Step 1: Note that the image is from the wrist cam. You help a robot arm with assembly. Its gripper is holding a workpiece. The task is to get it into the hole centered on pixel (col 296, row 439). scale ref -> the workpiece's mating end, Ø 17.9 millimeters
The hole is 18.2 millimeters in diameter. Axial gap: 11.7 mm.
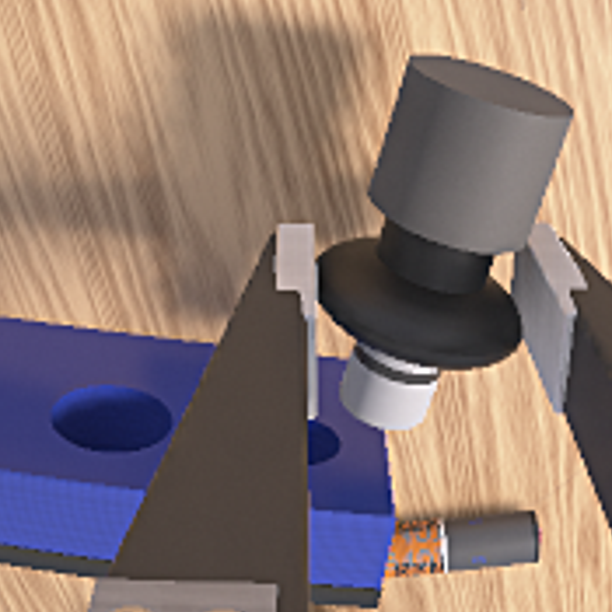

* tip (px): [381, 405]
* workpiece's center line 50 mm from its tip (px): [460, 177]
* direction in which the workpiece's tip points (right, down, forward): [-0.26, 0.90, 0.35]
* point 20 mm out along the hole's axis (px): [309, 355]
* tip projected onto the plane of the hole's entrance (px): [372, 452]
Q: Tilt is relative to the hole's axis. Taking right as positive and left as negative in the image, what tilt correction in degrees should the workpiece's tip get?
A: 8.0°
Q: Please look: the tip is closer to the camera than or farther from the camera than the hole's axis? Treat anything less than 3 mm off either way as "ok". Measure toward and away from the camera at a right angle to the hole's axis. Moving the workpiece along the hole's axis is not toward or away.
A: ok
